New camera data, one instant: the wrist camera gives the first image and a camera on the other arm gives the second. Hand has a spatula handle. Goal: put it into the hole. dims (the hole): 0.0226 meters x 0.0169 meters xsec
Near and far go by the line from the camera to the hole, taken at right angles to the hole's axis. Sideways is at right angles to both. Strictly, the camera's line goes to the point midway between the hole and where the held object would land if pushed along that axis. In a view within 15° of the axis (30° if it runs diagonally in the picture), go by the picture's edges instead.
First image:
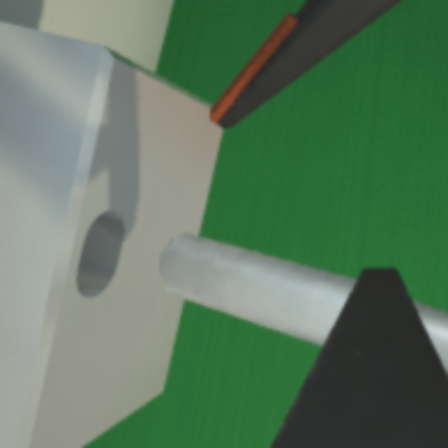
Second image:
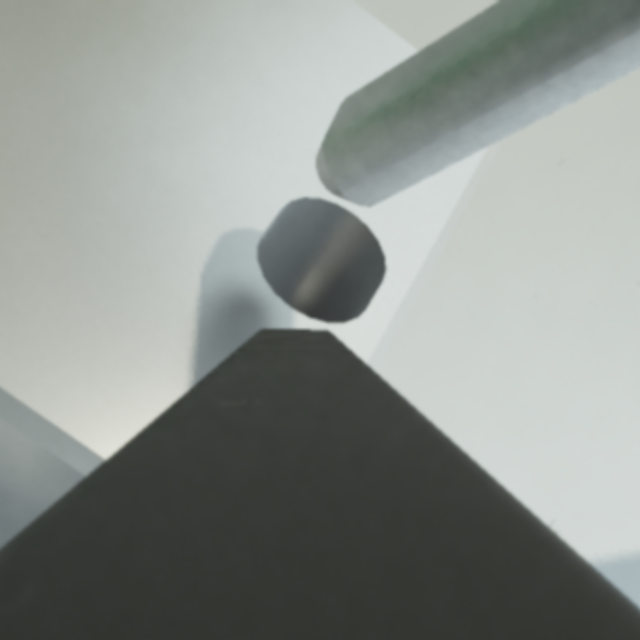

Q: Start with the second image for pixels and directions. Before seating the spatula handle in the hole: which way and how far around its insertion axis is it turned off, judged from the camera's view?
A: counterclockwise 7°
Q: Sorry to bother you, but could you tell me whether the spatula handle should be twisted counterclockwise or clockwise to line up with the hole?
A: Clockwise
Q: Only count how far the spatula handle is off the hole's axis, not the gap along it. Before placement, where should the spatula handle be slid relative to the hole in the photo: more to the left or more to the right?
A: It should be slid more to the right.
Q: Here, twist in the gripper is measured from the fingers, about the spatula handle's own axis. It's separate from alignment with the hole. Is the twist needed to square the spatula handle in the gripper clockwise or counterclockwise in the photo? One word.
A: counterclockwise
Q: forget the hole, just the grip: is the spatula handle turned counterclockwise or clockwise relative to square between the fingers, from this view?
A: clockwise
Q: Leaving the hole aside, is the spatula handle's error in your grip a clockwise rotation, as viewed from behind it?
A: Yes
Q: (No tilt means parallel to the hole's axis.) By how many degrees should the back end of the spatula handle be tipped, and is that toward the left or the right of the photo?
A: 21°, toward the left.
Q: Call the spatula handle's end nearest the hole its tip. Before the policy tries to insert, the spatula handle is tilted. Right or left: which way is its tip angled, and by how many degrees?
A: Left, 21 degrees
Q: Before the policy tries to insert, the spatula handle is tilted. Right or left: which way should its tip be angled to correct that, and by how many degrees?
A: Right, 21 degrees
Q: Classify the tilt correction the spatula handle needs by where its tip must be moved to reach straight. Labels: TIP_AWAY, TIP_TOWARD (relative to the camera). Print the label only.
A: TIP_TOWARD
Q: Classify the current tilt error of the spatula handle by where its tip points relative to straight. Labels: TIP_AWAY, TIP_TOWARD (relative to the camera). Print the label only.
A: TIP_AWAY
